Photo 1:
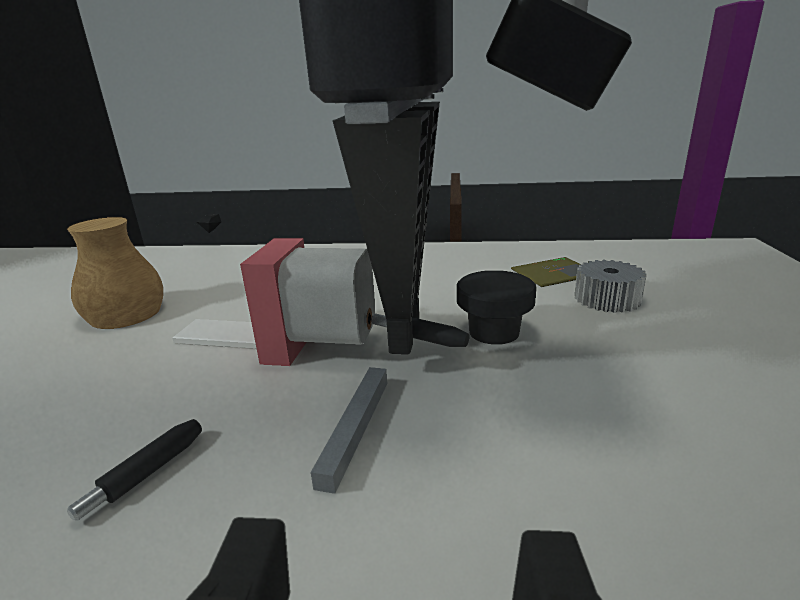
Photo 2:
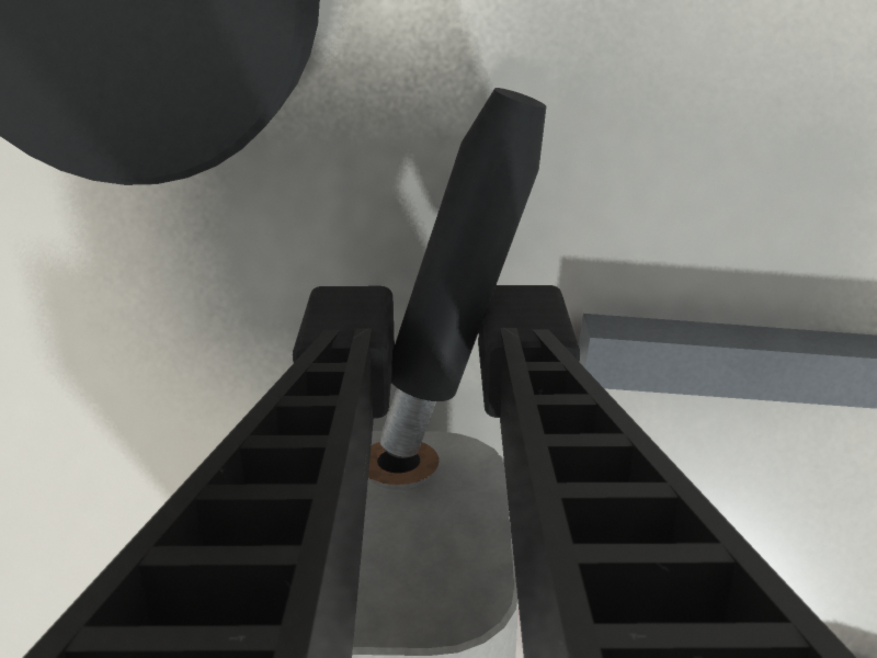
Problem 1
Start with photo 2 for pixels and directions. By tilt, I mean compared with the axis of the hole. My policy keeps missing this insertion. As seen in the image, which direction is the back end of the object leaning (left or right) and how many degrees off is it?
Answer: Right, 18 degrees
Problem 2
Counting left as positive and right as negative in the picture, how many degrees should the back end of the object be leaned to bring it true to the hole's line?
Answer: 18°
